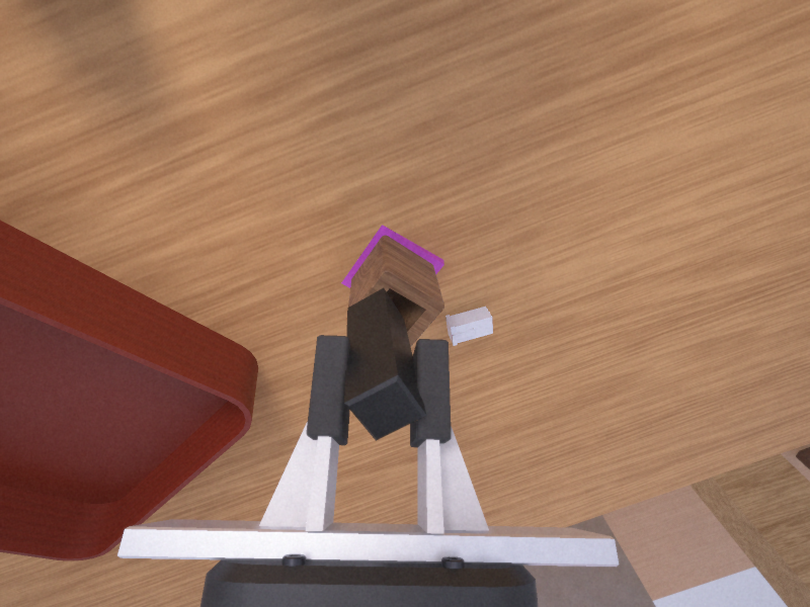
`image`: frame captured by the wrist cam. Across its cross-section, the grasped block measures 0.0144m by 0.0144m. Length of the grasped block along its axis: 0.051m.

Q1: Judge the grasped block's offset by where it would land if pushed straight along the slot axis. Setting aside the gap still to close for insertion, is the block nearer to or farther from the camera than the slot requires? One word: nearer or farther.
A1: nearer

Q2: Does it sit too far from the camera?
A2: No.

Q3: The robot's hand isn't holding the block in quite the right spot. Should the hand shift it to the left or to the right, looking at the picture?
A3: It should shift it to the right.

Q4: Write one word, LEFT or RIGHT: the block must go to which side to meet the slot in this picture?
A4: RIGHT

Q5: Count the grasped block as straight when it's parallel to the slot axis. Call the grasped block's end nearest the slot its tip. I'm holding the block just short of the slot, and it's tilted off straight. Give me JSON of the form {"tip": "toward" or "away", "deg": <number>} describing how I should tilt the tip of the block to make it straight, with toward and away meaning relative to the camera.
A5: {"tip": "toward", "deg": 5.1}

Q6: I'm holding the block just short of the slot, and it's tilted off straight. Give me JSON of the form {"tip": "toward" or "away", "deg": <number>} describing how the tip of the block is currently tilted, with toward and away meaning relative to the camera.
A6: {"tip": "away", "deg": 5.1}

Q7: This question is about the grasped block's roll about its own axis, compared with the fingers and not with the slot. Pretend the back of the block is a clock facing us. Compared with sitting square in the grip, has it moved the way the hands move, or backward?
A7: It has moved backward, 32.3°.

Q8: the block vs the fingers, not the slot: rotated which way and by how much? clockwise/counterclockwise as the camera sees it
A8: counterclockwise, 32.3°

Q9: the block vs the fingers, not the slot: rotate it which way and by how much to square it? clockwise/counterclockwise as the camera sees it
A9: clockwise, 32.3°

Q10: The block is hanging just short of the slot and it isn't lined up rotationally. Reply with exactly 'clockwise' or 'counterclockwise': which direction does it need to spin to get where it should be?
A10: counterclockwise

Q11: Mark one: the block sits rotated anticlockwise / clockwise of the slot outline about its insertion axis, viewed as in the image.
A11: clockwise

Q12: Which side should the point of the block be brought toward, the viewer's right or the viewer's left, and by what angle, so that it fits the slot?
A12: The viewer's right, 3.1°

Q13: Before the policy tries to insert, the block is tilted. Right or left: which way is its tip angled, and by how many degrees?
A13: Left, 3.1 degrees
